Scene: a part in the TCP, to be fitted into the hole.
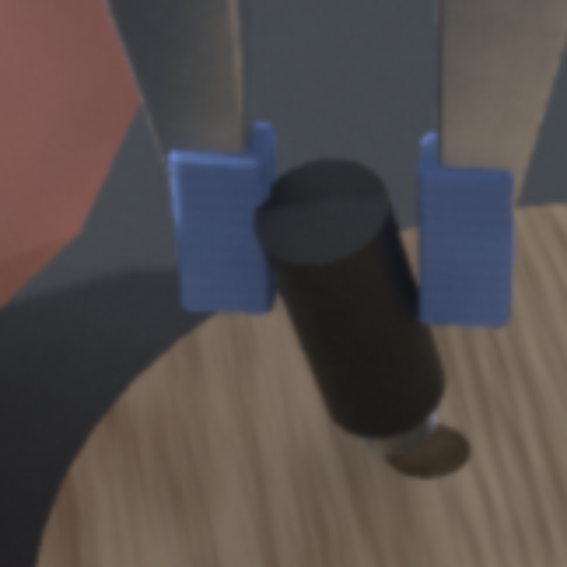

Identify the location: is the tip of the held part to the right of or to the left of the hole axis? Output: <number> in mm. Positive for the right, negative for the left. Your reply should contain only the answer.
-3.0
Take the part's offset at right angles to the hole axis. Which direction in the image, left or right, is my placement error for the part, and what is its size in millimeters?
Left, 3.0 mm
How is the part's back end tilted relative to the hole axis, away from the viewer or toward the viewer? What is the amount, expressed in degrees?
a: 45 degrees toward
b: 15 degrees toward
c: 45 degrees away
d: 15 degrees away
b
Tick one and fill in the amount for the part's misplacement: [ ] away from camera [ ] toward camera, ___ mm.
Away from camera, 2.5 mm
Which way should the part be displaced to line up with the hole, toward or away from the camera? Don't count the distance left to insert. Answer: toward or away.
toward
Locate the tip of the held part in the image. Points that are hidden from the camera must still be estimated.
(398, 424)
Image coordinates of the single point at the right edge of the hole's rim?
(470, 449)
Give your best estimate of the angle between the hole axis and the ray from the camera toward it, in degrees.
50 degrees
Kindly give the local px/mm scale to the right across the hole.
9.7
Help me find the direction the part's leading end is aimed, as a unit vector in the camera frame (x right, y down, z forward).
[0.09, 0.60, 0.80]
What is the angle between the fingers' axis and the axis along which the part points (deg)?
19 degrees
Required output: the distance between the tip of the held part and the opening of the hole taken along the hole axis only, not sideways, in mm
1.4 mm
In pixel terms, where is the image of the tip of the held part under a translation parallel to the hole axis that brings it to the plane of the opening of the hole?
(398, 434)
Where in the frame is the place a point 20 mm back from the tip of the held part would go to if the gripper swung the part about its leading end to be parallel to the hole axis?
(397, 268)
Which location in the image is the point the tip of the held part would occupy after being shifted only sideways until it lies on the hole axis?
(427, 439)
